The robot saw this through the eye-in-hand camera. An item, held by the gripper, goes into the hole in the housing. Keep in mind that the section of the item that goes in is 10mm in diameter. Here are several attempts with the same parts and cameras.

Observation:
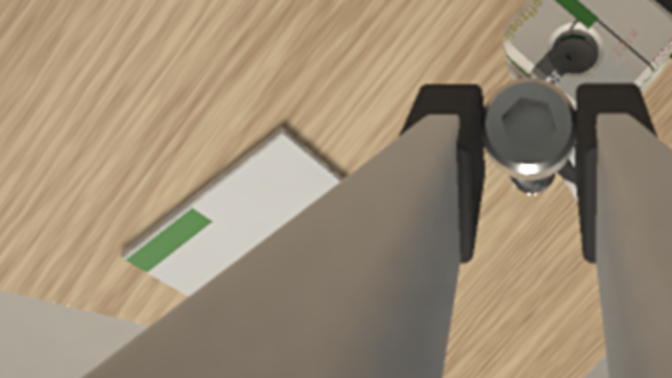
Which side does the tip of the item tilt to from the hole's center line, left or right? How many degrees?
0 degrees

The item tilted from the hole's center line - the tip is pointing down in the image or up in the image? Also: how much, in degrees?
down, 3 degrees

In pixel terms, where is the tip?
x=532, y=171

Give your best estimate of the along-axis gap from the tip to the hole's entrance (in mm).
19.3 mm

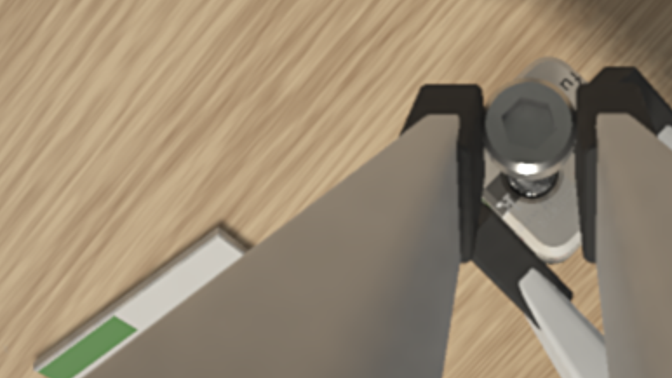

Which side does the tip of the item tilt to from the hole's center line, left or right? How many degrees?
0 degrees

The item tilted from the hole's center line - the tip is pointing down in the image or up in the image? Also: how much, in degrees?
0 degrees

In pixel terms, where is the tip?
x=531, y=171

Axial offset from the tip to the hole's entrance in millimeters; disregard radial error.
Can't tell exactly when looking along the axis: probably 0 to 17 mm. A side view would help.
